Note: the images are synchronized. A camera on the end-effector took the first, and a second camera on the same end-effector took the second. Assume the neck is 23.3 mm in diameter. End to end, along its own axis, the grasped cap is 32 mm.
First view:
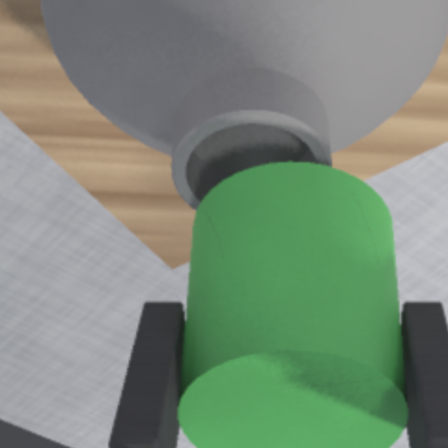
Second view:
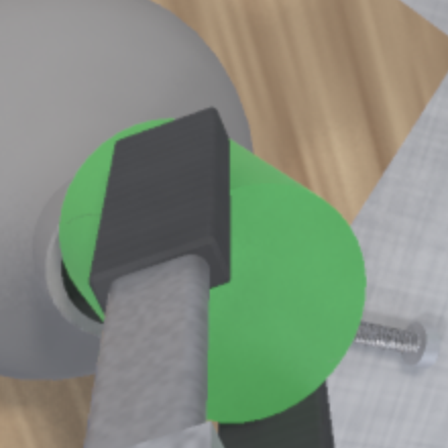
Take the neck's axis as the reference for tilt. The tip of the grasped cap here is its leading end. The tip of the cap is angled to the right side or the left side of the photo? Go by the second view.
It is angled to the left side.
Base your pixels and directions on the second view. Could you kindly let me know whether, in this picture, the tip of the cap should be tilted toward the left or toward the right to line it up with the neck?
The tip should be tilted toward the right.
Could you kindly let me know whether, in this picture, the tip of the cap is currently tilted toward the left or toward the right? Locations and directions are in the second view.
The tip is tilted toward the left.
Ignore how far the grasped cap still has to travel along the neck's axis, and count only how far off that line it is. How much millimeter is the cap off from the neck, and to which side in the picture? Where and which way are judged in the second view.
3.3 mm to the right
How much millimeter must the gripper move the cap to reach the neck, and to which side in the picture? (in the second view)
3.3 mm to the left
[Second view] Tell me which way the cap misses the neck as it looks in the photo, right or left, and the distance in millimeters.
Right, 3.3 millimeters
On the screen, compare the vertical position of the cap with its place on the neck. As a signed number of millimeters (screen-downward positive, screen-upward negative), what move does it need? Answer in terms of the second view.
+7.6 mm
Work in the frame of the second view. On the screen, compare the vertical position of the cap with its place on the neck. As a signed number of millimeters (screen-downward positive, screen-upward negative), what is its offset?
-7.6 mm
